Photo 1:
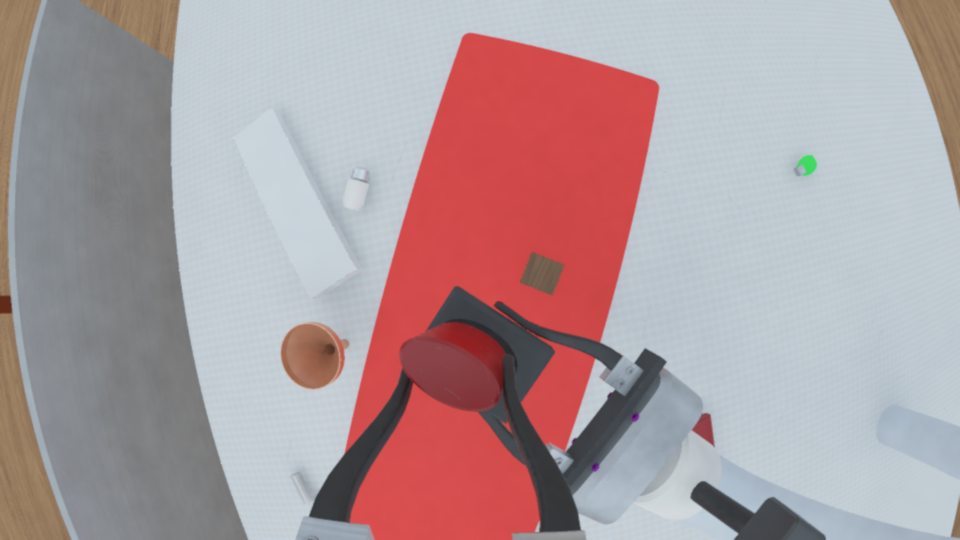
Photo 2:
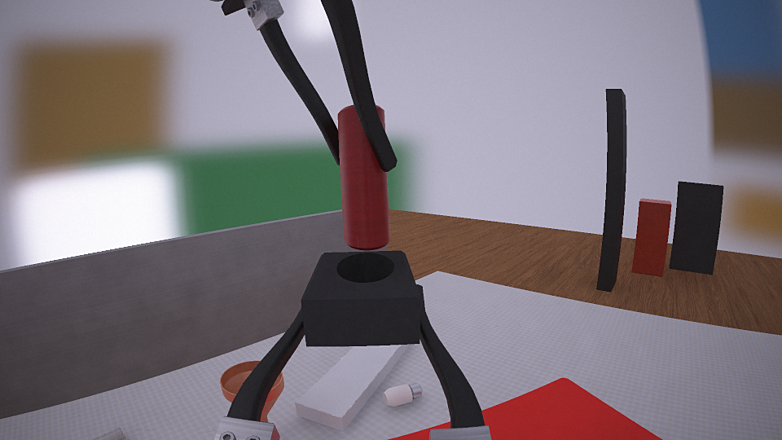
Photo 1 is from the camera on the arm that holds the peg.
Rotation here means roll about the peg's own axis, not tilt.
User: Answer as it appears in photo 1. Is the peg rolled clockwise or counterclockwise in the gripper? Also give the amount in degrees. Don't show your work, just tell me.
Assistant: clockwise, 28°
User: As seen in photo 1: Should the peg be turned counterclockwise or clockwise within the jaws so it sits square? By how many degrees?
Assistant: counterclockwise, 28°
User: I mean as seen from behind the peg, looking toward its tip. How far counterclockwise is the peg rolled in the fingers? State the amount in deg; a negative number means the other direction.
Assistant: -28
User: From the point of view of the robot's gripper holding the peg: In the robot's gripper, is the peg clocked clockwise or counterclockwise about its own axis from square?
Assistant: clockwise
